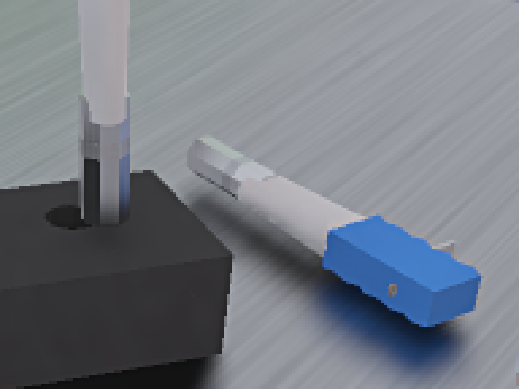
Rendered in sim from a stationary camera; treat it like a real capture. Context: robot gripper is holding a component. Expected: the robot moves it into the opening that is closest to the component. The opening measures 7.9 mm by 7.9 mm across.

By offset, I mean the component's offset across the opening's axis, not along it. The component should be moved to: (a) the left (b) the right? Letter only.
a
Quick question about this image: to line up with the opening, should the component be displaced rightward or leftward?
It should be displaced leftward.
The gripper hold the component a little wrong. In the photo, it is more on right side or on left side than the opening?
Right side
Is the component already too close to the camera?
Yes
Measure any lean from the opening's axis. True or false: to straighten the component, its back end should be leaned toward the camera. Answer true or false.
true
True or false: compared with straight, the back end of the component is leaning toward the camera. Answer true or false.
false
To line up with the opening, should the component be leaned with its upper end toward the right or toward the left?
Its upper end should be leaned toward the right.
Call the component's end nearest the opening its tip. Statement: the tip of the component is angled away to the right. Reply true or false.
true
